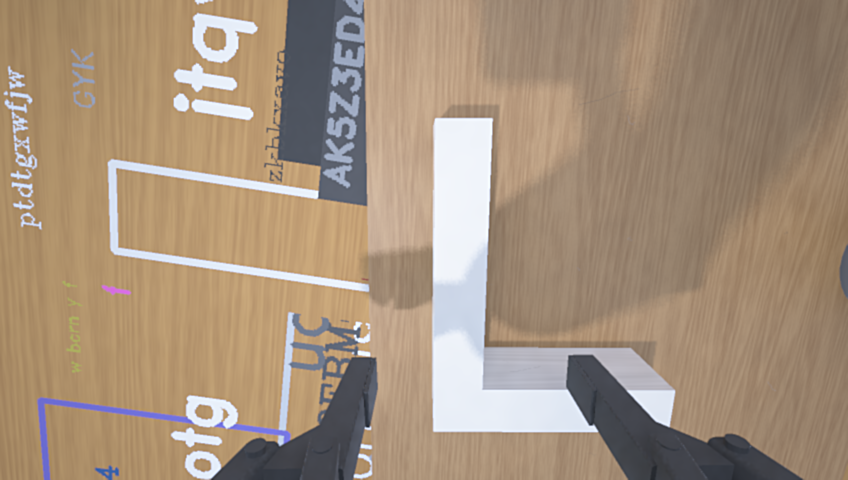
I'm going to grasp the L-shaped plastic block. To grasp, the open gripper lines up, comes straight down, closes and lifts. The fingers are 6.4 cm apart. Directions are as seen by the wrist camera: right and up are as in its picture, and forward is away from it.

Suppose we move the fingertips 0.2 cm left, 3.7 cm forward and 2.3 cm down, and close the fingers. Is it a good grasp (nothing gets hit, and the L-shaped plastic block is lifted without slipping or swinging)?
No

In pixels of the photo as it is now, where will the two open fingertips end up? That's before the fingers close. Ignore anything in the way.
(381, 397) and (529, 395)
